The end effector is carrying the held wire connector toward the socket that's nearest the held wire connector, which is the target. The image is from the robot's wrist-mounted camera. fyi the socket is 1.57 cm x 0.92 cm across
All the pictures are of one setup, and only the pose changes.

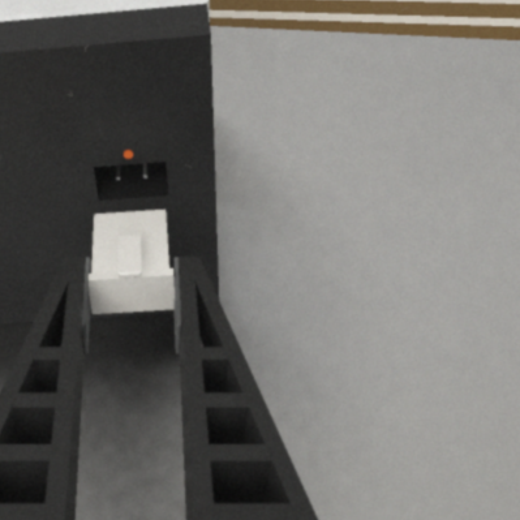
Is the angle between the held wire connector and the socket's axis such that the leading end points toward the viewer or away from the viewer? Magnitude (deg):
Away, 2°
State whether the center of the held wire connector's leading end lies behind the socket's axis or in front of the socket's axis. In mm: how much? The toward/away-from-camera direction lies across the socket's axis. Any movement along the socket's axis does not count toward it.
Behind, 4.0 mm
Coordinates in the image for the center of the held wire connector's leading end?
[131, 226]
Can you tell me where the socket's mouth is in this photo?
[131, 181]
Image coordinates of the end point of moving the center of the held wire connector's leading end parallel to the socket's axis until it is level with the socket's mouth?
[131, 196]

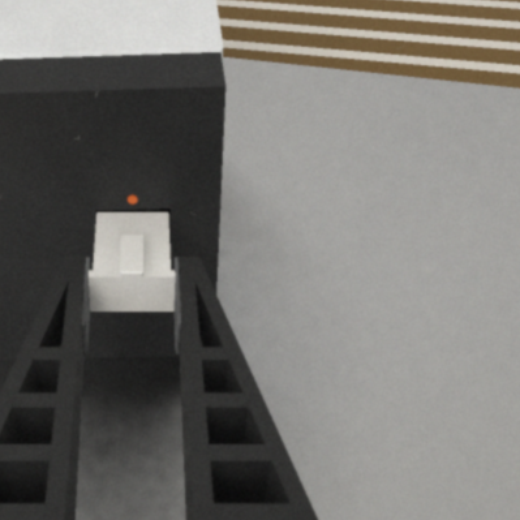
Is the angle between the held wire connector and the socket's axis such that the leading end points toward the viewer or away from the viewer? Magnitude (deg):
Away, 3°
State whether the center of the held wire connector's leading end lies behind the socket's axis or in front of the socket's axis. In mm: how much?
Behind, 0.1 mm
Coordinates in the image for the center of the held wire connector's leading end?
[132, 227]
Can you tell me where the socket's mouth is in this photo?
[134, 226]
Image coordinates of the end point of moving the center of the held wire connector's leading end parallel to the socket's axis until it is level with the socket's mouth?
[132, 226]

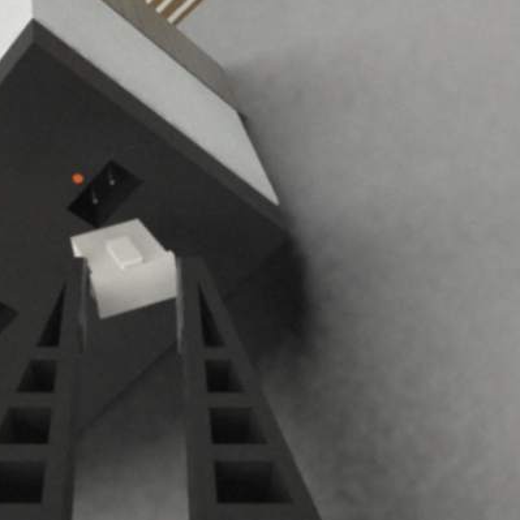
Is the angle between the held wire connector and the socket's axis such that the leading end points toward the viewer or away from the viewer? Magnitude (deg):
Away, 10°
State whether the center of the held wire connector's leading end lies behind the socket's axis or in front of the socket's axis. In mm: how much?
Behind, 6.1 mm
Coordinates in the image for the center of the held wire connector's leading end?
[107, 245]
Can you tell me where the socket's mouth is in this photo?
[104, 195]
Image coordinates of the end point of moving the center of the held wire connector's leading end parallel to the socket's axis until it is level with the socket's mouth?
[103, 219]

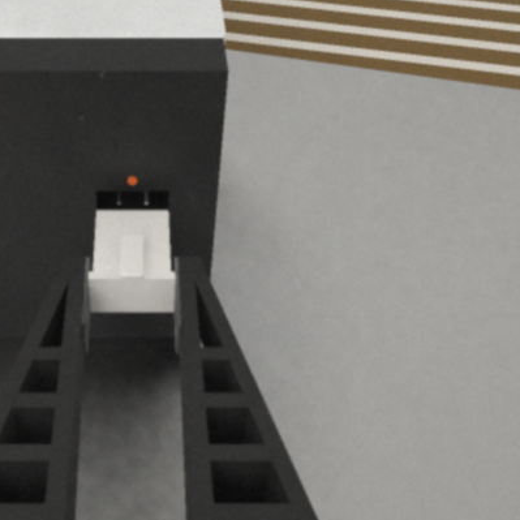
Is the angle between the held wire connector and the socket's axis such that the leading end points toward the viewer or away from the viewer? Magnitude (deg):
0°
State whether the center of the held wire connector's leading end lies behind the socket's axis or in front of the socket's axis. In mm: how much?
0.0 mm
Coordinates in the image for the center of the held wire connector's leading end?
[132, 224]
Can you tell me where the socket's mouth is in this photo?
[132, 207]
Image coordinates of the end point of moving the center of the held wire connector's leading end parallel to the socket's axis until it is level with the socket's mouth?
[132, 207]
